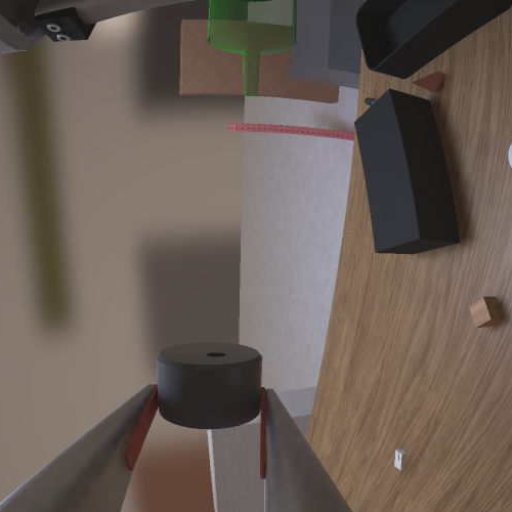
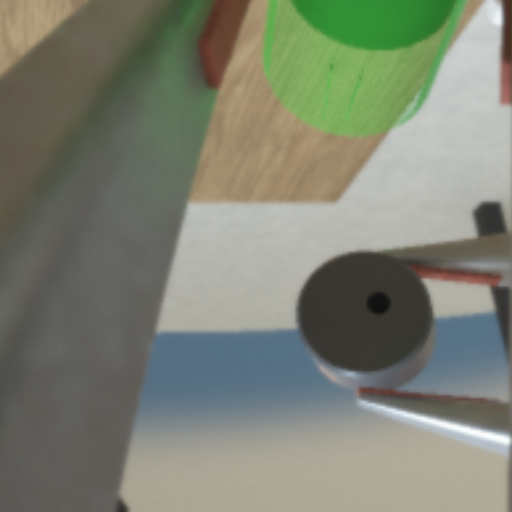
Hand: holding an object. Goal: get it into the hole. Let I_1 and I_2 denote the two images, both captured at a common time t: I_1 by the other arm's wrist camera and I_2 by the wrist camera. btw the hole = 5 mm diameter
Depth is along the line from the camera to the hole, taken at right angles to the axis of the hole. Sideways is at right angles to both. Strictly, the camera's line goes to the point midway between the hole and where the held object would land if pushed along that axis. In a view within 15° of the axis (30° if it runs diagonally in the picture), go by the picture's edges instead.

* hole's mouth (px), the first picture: [216, 354]
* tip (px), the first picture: [250, 94]
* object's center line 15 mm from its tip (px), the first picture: [251, 45]
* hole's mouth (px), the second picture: [378, 303]
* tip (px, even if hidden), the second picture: [335, 115]
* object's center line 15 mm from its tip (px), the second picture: [348, 63]
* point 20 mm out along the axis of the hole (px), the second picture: [367, 271]
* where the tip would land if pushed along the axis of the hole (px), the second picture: [380, 272]
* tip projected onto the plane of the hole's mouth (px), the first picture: [242, 355]
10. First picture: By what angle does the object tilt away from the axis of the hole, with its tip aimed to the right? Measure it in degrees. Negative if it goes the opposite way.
1
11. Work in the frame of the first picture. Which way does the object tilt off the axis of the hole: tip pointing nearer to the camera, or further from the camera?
further
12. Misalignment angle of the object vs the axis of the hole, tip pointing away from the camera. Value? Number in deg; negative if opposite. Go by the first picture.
14
